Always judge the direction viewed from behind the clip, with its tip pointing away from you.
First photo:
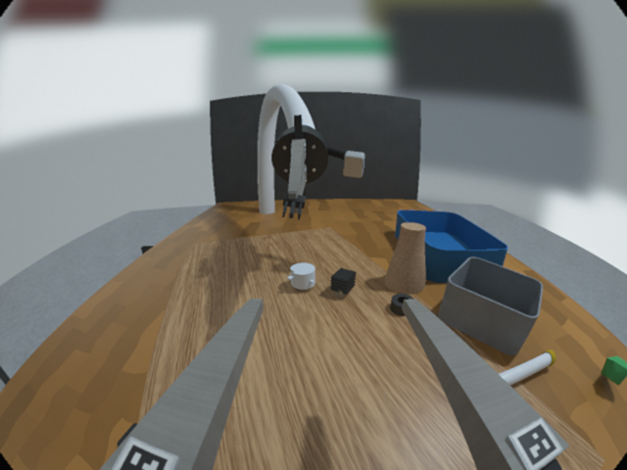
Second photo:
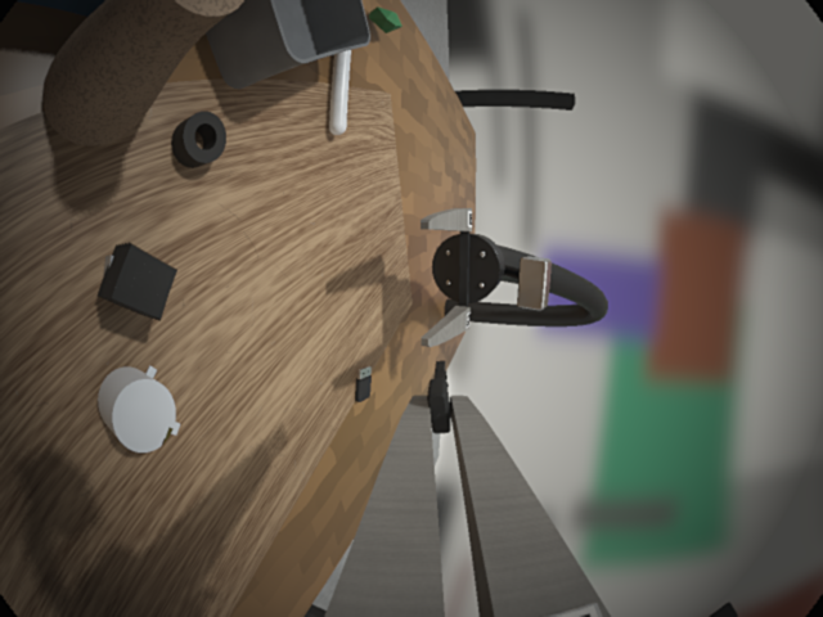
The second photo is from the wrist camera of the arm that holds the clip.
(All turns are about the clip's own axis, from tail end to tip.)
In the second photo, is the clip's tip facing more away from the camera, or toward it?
Away

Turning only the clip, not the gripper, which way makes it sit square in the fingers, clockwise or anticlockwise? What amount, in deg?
Clockwise, 10 deg

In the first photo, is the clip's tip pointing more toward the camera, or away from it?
Toward

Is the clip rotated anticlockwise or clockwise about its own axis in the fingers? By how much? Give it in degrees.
Anticlockwise, 10 deg
